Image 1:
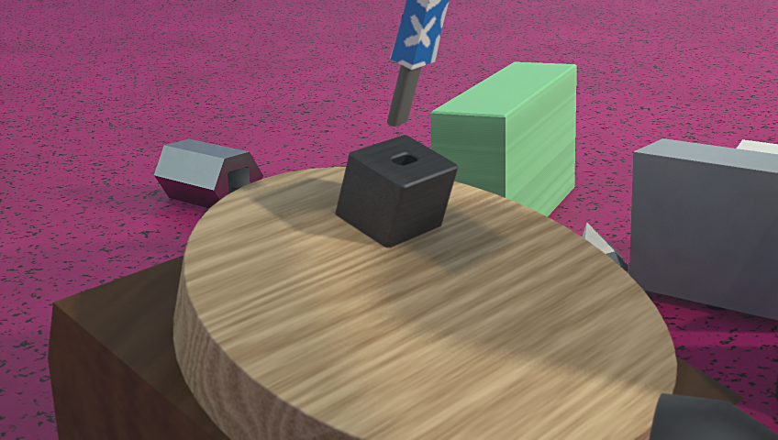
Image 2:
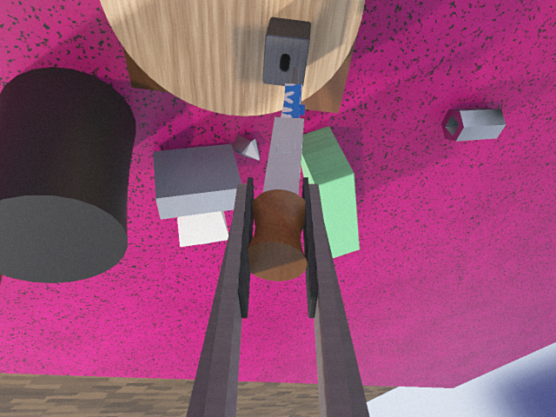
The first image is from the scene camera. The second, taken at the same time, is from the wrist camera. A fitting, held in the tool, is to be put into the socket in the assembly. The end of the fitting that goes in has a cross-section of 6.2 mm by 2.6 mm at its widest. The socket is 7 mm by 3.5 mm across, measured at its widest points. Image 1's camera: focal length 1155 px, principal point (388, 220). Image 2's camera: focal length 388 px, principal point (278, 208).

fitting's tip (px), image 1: (397, 121)
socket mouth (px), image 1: (404, 158)
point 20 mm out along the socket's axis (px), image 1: (426, 76)
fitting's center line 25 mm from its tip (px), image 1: (424, 15)
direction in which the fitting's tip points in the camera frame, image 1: [-0.22, 0.84, 0.49]
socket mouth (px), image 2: (285, 63)
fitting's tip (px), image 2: (295, 74)
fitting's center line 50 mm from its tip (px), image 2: (285, 163)
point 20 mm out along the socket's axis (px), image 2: (280, 91)
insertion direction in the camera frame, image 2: [0.09, -0.74, 0.67]
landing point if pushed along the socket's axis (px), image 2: (296, 65)
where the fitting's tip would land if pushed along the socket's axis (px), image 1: (390, 149)

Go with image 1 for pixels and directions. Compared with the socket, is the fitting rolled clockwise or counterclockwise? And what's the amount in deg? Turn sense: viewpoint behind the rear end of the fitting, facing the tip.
counterclockwise, 5°

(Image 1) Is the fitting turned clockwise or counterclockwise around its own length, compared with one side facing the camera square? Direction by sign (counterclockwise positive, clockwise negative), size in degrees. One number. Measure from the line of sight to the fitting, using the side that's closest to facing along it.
-30

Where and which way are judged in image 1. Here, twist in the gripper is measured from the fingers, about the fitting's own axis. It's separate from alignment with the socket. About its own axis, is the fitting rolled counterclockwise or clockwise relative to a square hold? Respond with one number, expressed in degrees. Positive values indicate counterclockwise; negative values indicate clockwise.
0

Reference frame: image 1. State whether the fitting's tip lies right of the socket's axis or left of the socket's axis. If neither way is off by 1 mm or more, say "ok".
left

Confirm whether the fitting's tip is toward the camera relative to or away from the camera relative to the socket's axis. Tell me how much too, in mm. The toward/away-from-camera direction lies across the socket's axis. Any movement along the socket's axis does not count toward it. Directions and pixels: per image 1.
away, 2.8 mm

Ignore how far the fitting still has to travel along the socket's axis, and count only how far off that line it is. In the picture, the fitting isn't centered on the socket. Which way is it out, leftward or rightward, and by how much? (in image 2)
Rightward, 4.5 mm

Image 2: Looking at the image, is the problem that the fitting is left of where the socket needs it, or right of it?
It's right of it.
